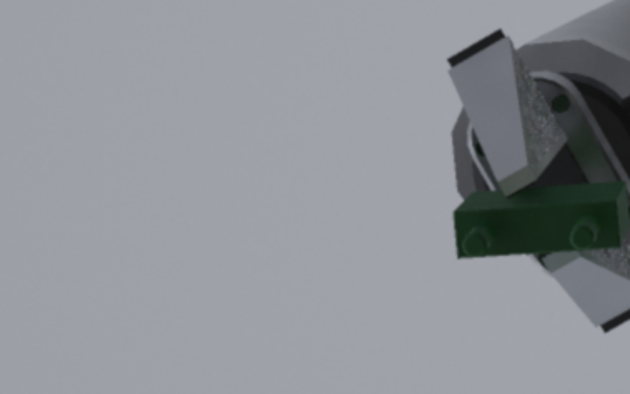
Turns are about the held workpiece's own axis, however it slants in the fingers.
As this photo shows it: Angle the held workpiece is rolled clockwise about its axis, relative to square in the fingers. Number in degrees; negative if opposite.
25
